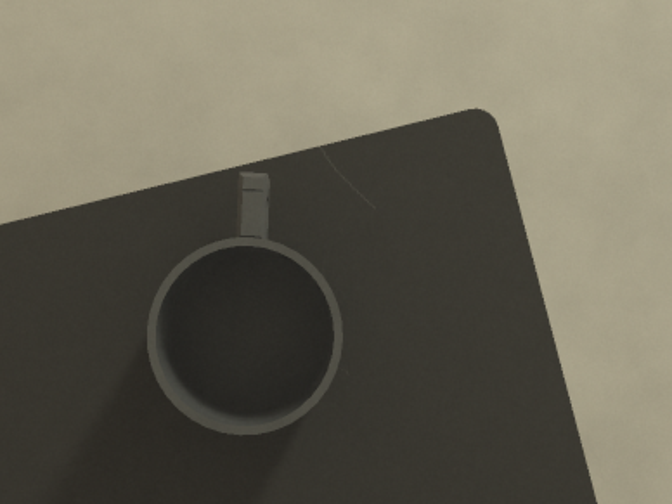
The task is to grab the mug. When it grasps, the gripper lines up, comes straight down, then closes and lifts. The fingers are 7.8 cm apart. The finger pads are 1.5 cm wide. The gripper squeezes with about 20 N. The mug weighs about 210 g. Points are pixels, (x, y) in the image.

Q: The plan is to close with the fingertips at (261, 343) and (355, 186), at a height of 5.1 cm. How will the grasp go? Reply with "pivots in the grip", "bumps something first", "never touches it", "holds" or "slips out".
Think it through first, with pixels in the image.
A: Way in: clear.
The fingers overlap it by 3.3 cm from their tips.
Width at the pads: 0.5 cm
Once gripped, the pads press on it about 5° from head-on.
Weight: about 210 g
Center of mass: (249, 319), 3.3 cm horizontally from the middle of where it's gripped
The pads can hold that.
Answer: holds
